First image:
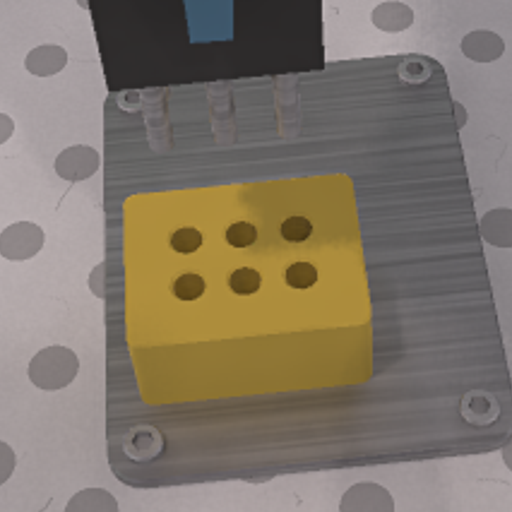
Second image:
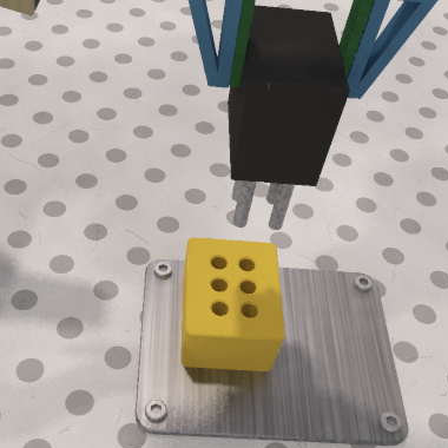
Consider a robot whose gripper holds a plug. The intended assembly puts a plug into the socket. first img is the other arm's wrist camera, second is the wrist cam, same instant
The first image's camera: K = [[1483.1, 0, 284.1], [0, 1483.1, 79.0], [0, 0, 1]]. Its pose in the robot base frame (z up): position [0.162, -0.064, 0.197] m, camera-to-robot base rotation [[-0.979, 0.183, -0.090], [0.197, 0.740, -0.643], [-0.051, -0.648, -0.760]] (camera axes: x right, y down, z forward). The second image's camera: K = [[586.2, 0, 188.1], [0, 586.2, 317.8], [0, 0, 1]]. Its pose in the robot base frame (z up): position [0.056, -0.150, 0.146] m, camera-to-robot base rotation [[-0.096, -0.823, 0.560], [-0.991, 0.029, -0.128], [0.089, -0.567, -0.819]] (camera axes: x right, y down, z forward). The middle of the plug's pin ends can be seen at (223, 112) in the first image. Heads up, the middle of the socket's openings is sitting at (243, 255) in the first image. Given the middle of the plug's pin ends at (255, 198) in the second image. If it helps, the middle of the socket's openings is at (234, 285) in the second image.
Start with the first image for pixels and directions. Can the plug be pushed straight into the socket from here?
Yes. It's lined up and straight, so slide it straight in.
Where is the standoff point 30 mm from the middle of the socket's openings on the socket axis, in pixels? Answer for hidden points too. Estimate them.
(226, 124)
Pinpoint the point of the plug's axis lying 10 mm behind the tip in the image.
(217, 60)
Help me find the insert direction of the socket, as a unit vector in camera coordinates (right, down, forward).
[0.05, 0.65, 0.76]
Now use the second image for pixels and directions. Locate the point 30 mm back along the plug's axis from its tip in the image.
(284, 81)
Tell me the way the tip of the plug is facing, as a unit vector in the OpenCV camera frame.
[-0.09, 0.57, 0.82]
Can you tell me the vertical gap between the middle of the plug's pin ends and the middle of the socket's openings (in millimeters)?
33 mm
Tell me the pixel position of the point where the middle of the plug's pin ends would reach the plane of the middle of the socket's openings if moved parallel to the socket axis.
(234, 284)
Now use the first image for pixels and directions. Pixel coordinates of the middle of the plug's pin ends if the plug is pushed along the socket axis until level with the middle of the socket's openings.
(242, 255)
